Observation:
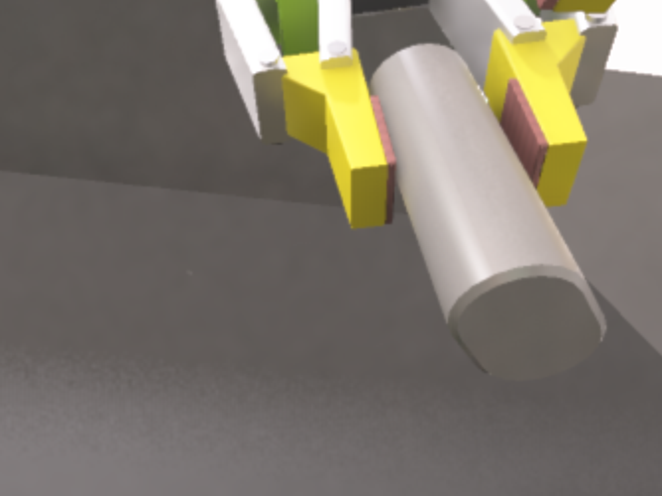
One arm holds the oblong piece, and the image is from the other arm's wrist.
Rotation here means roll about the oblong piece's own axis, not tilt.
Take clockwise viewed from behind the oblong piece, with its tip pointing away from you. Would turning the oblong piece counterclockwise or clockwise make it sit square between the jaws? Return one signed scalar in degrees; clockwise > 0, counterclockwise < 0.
-26
